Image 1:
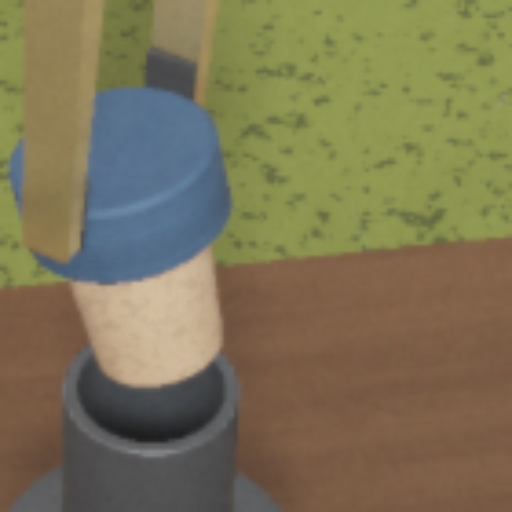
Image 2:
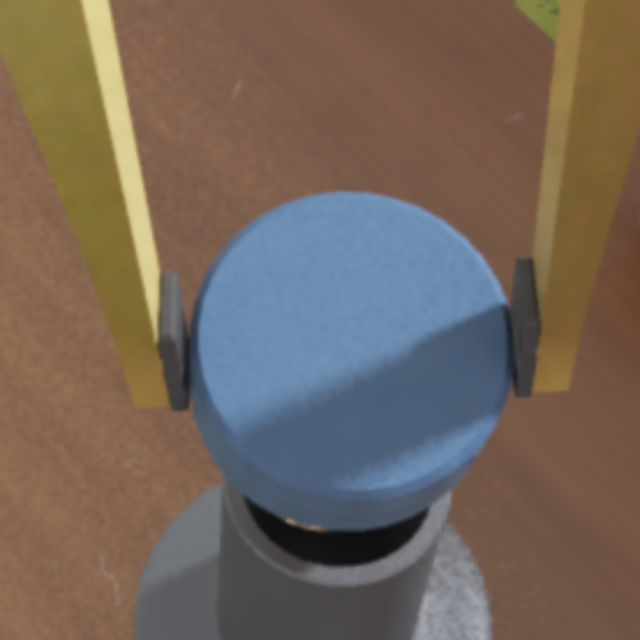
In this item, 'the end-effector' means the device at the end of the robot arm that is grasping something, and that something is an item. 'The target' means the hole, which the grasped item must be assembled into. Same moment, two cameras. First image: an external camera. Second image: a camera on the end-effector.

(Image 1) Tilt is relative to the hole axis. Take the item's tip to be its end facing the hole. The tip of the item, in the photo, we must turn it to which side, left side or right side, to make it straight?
left
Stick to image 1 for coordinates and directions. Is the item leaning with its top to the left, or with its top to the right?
Top to the left
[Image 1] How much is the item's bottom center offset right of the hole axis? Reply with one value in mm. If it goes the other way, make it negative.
1.2
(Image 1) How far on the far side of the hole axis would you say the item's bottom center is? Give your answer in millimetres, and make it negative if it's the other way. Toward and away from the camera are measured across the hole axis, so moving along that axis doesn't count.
2.0
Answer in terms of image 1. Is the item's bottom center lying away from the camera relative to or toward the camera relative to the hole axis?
Away
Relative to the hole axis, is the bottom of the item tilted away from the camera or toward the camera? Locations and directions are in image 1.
Toward
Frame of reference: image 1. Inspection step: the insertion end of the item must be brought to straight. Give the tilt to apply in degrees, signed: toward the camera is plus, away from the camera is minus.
-6°
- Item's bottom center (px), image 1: (159, 343)
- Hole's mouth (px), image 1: (151, 388)
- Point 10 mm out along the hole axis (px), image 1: (152, 347)
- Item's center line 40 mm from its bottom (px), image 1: (113, 154)
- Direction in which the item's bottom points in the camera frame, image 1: [0.17, 0.73, 0.66]
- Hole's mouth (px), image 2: (337, 479)
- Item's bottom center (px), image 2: (324, 446)
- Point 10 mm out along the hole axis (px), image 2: (344, 441)
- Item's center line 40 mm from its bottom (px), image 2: (353, 343)
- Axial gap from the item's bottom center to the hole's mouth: 8.7 mm
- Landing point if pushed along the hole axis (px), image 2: (319, 478)
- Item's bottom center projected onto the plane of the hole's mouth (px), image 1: (158, 379)
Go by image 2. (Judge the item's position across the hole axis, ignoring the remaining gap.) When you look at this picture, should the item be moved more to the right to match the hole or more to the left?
right
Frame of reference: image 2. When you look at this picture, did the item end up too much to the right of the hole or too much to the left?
left
